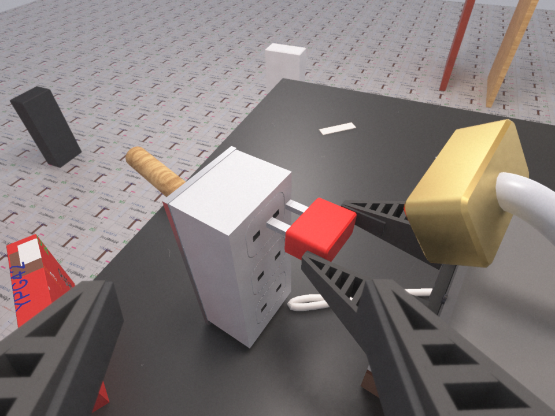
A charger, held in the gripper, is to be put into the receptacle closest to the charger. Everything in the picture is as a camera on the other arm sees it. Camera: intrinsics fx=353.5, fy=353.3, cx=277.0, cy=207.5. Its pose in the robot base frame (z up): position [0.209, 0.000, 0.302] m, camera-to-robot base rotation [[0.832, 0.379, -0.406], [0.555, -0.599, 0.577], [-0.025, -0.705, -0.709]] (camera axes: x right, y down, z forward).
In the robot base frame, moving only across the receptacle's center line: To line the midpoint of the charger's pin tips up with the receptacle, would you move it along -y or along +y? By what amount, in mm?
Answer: -y, 9 mm
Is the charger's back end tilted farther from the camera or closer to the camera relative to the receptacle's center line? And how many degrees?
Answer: 0°
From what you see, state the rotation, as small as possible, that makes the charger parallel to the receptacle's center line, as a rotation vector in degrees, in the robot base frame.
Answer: [0, 0, 0]
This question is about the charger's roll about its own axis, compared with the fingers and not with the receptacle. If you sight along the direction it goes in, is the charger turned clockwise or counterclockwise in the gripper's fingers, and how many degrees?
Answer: Clockwise, 6 degrees
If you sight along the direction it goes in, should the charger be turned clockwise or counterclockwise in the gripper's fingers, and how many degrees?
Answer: Counterclockwise, 6 degrees
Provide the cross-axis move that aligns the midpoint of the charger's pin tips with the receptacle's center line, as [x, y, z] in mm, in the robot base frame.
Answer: [0.0, -8.8, -5.9]
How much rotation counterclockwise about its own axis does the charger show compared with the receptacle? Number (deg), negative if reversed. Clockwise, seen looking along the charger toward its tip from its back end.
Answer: -6
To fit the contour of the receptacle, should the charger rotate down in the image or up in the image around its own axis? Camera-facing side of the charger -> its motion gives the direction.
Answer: down
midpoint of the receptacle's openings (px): (266, 225)
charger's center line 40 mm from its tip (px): (333, 238)
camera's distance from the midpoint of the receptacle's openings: 23.1 cm
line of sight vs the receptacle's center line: 66°
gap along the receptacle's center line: 3 mm
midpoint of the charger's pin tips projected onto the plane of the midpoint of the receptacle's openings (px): (273, 210)
